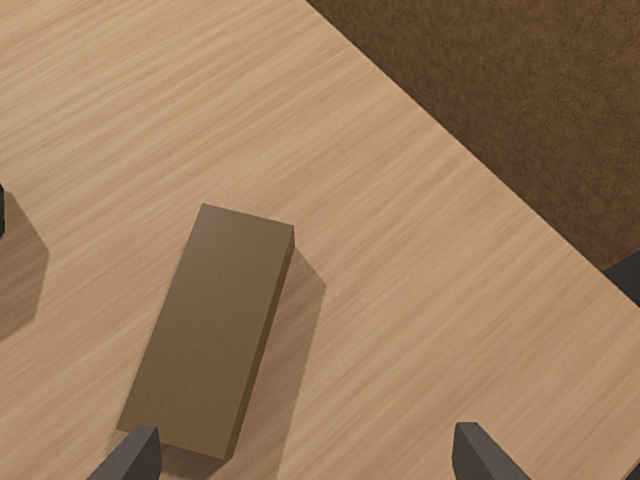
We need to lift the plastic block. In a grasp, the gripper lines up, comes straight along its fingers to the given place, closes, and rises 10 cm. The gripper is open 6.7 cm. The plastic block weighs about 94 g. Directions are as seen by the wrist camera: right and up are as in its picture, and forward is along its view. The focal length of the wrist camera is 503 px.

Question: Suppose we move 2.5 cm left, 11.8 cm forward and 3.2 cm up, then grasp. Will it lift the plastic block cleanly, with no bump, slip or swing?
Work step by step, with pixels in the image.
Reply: Open fingertips: (186, 272) and (332, 271)
Their height above the table: 0.6 cm
Way in: a finger hits the plastic block at (160, 314).
Answer: No

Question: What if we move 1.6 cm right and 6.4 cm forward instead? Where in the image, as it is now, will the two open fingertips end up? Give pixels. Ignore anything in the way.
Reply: (261, 372) and (449, 370)

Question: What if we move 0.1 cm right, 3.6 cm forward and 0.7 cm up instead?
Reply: (203, 371) and (425, 369)
